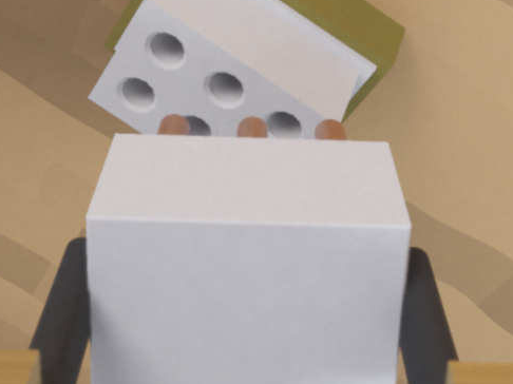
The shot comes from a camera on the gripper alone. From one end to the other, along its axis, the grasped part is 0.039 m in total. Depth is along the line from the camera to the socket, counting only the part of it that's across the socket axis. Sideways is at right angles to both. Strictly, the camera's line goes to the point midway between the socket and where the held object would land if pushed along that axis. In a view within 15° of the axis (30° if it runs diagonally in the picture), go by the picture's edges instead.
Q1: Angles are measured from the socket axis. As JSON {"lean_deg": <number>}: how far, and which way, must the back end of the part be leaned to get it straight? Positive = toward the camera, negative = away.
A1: {"lean_deg": -19}
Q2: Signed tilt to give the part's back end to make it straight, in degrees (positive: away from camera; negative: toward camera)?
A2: +19°
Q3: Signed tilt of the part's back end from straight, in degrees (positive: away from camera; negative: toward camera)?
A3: -19°
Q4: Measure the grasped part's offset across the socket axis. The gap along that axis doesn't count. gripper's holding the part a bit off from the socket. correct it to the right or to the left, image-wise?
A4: to the left
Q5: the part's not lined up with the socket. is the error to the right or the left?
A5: to the right
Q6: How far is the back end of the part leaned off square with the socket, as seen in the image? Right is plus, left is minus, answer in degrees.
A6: 10°
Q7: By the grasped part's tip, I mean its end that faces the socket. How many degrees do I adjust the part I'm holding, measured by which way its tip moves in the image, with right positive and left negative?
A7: 10°
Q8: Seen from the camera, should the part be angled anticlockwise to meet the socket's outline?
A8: No
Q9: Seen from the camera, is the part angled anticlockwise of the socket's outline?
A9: Yes
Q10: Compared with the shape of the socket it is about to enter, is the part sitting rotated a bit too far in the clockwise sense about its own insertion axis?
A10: No
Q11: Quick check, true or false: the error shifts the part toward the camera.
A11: True
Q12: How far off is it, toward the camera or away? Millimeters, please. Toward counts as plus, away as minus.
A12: +7.1 mm
